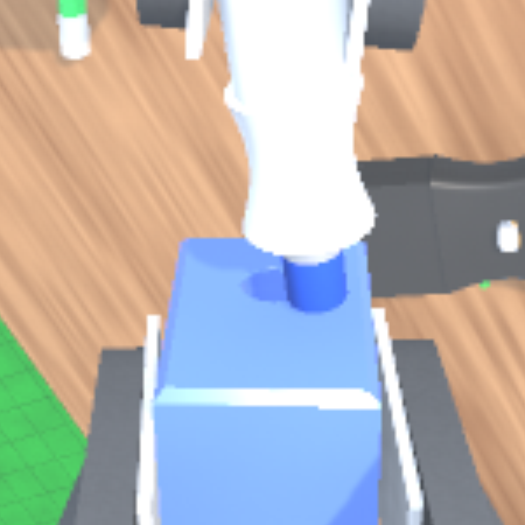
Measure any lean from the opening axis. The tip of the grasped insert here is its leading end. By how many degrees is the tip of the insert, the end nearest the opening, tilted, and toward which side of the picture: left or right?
6.1° to the right
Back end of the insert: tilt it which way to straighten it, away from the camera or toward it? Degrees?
Away from the camera, 2.6°
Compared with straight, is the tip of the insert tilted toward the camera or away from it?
The tip is tilted 2.6° away from the camera.
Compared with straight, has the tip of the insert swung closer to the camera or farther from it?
farther
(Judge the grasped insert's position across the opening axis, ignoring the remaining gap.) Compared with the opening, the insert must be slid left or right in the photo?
Left
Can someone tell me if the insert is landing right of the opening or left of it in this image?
It's landing right of it.
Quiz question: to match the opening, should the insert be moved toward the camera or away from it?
Away from it
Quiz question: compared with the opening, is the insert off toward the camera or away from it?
Toward it
